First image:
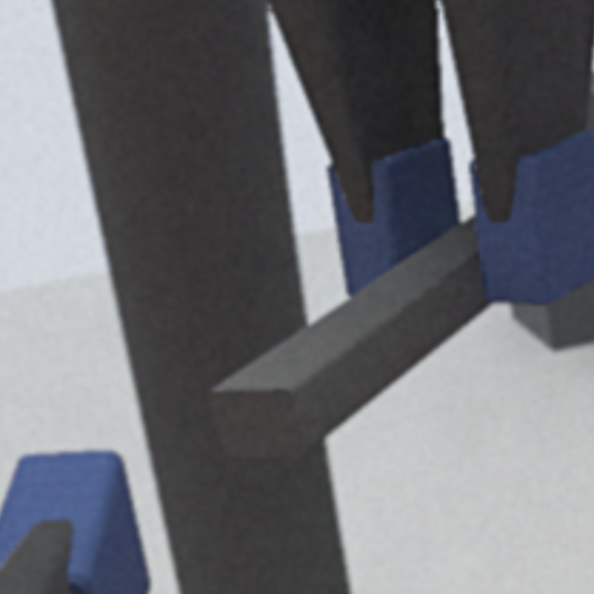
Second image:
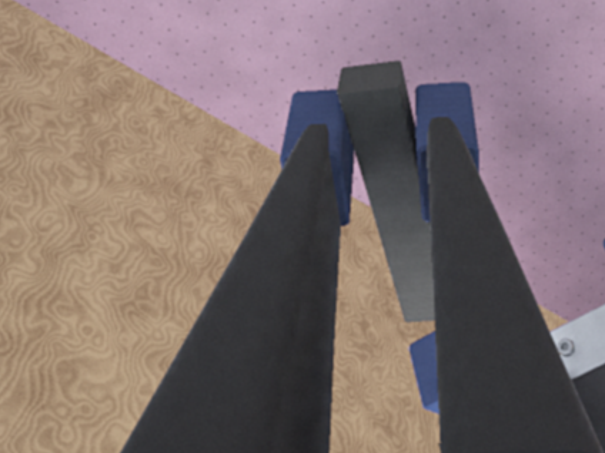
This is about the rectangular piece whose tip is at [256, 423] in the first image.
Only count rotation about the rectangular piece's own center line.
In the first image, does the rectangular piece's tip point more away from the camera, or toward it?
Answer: toward

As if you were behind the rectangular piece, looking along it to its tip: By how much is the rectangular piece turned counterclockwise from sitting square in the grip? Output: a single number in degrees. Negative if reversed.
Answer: -3

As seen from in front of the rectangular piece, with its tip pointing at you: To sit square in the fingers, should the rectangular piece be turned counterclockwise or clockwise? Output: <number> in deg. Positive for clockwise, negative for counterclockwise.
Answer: 3
